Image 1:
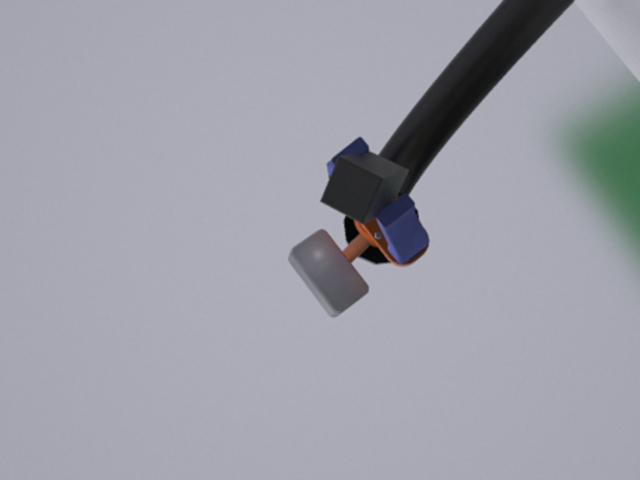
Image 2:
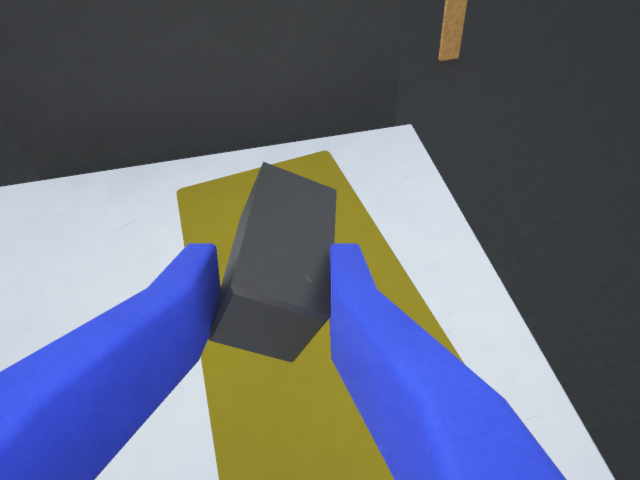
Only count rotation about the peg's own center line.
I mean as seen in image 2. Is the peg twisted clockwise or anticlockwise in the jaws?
Clockwise
